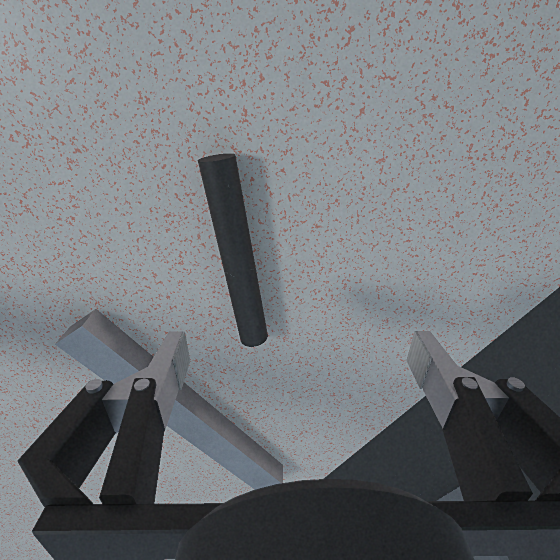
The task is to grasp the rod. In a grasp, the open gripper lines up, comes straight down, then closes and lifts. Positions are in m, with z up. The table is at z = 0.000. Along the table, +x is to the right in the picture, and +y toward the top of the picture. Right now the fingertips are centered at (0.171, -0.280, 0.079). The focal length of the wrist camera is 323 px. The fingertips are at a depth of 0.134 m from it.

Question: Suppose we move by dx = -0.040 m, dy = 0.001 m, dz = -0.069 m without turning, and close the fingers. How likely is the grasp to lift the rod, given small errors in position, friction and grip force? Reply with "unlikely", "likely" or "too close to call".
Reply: too close to call
